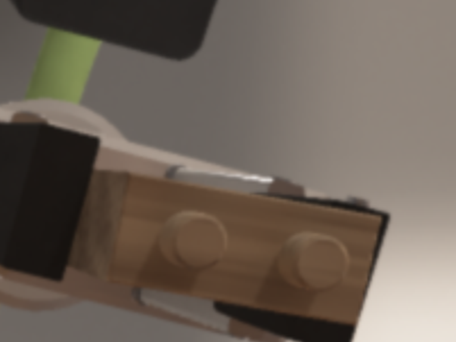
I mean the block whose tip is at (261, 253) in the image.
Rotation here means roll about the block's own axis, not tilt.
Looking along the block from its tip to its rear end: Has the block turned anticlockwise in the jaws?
Yes
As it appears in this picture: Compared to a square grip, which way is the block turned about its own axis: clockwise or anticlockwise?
Anticlockwise
